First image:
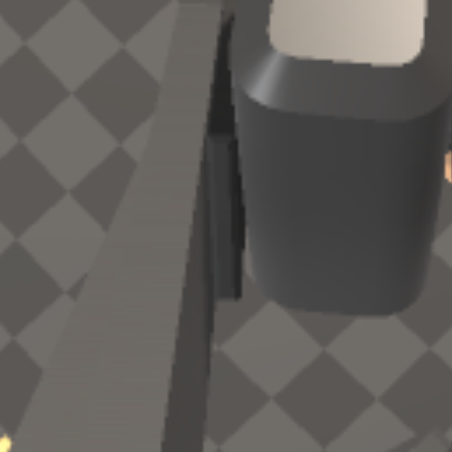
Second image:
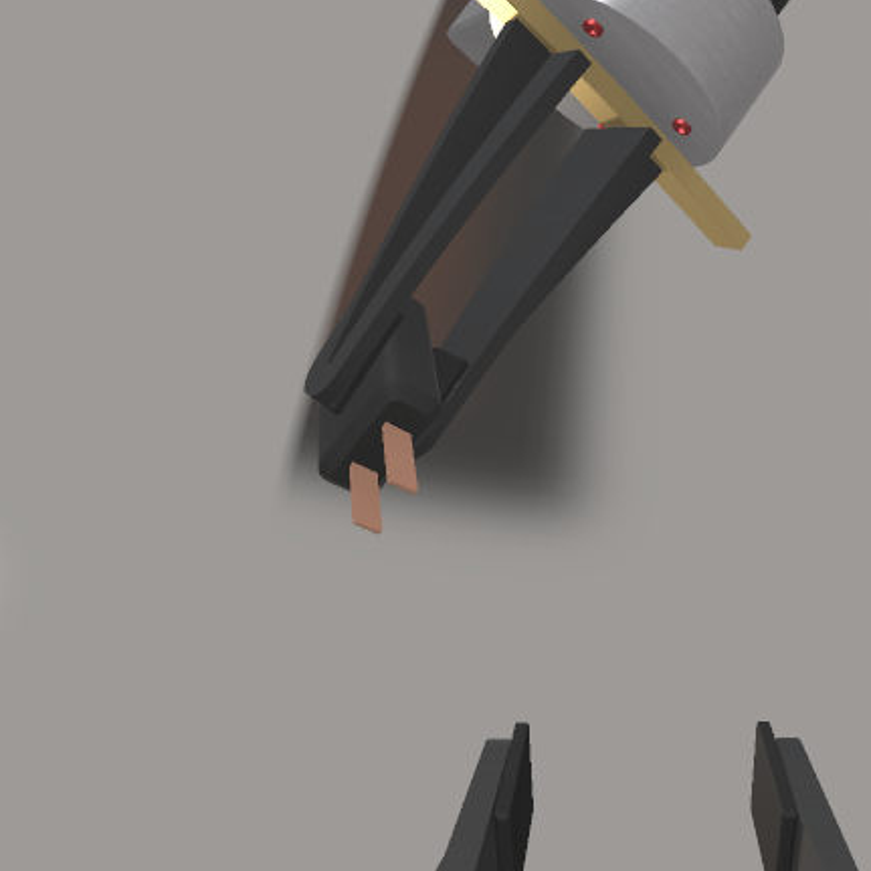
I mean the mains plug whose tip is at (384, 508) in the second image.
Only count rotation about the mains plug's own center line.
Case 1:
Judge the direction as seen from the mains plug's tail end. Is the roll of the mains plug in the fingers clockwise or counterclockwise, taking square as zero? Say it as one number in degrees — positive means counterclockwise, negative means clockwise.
-6.3
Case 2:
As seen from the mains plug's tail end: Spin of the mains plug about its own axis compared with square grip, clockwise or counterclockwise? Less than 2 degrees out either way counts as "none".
Clockwise
